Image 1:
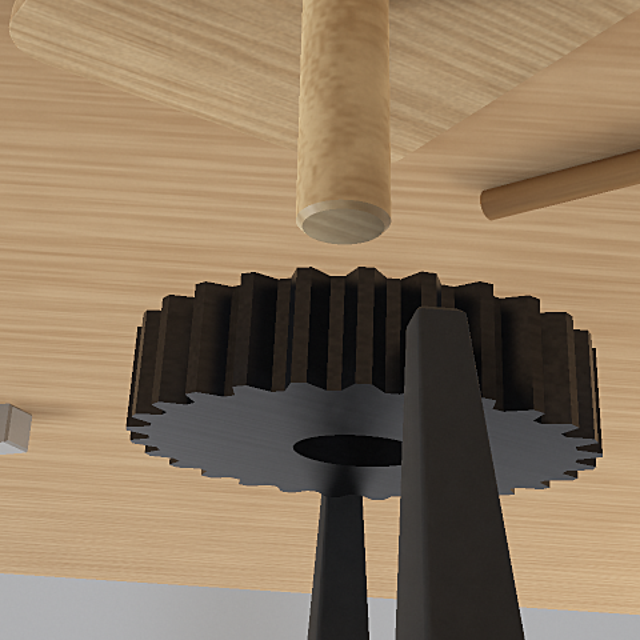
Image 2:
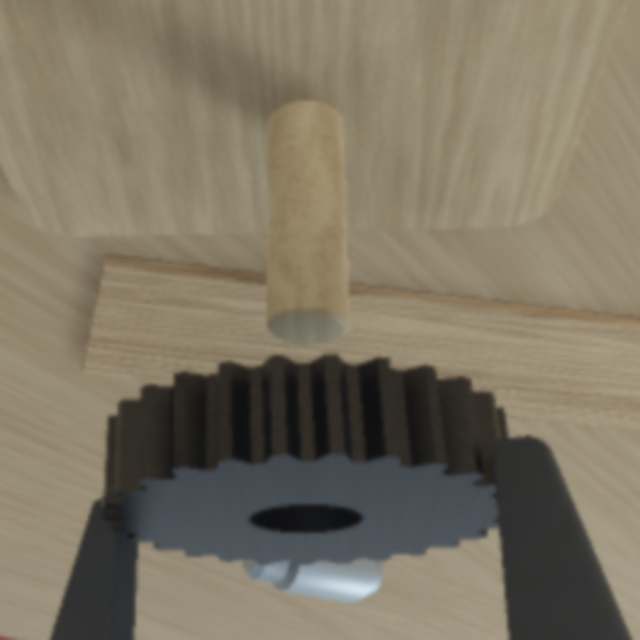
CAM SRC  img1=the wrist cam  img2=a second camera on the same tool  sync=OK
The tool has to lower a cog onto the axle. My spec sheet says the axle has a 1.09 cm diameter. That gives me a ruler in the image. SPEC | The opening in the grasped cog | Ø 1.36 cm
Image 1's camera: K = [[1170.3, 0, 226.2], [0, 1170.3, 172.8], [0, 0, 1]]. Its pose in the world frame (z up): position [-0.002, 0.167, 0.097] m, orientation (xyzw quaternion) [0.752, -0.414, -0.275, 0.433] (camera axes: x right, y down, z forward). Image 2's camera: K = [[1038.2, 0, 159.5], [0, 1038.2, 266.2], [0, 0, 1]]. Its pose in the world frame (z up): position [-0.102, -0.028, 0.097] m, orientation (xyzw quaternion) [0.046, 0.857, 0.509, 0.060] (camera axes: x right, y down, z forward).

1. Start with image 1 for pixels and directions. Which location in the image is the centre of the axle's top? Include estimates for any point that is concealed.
(343, 227)
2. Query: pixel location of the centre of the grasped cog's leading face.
(360, 352)
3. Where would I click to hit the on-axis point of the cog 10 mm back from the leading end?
(358, 443)
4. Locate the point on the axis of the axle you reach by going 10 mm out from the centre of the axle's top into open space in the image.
(342, 308)
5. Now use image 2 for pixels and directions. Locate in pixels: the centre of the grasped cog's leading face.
(301, 432)
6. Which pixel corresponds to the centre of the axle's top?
(307, 330)
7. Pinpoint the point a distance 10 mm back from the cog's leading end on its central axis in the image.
(305, 512)
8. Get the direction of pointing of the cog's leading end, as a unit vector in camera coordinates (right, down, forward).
[0.02, -0.88, 0.48]
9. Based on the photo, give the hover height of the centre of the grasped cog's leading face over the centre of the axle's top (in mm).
14.8
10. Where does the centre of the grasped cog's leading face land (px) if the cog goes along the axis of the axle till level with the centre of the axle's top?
(300, 324)
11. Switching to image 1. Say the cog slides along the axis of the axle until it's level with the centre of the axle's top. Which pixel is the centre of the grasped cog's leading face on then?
(361, 228)
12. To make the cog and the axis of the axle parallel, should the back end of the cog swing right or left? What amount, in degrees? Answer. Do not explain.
1.3° right
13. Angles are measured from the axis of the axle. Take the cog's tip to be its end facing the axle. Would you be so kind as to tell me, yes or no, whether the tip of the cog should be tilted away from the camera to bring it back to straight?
Yes
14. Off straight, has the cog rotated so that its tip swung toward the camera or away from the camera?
Toward the camera
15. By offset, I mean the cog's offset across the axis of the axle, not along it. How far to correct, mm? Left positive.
2.0 mm
